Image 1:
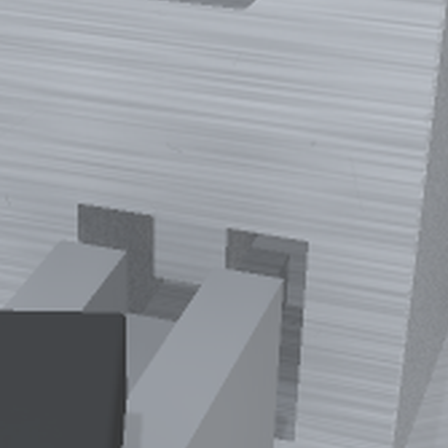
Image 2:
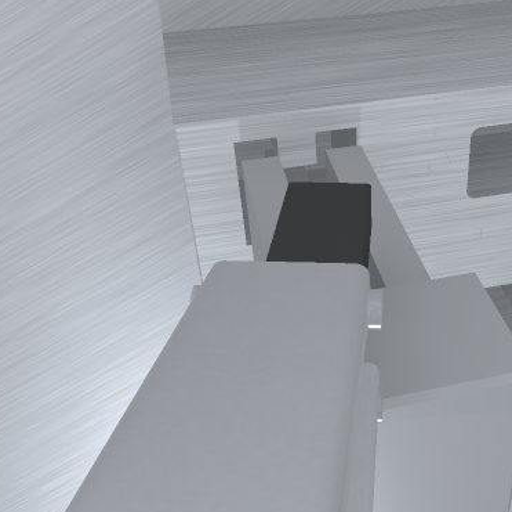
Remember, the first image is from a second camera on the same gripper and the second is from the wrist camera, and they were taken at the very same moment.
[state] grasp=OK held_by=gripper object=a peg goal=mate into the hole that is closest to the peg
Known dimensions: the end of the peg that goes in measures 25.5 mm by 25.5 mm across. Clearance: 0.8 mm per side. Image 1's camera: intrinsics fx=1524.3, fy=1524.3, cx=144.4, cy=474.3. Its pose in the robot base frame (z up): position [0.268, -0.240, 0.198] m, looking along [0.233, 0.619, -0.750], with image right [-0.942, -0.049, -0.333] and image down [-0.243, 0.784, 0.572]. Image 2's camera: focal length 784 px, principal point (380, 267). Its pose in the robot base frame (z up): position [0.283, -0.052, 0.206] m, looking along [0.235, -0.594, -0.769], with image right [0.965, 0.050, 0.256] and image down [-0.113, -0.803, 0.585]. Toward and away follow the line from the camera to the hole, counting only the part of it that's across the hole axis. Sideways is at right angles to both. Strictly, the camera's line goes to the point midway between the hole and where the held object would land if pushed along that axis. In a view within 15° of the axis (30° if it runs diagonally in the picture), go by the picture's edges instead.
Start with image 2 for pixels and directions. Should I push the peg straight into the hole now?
Yes. It's lined up and straight, so push it straight in.

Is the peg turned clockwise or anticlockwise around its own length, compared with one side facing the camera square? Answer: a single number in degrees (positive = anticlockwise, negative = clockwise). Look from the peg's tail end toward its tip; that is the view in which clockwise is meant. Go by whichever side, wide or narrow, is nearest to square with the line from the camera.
-13
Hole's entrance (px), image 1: (188, 325)
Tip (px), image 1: (172, 352)
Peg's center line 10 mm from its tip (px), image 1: (142, 399)
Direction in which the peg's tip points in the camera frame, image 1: [0.34, -0.57, 0.75]
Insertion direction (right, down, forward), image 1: [0.33, -0.57, 0.75]
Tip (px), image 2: (304, 201)
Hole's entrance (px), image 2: (299, 188)
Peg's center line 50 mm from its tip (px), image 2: (359, 352)
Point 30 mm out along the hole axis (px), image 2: (326, 265)
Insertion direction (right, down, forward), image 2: [-0.26, -0.59, 0.77]
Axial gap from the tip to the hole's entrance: 5.9 mm
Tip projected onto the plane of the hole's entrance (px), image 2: (299, 187)
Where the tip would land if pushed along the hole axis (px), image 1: (188, 327)
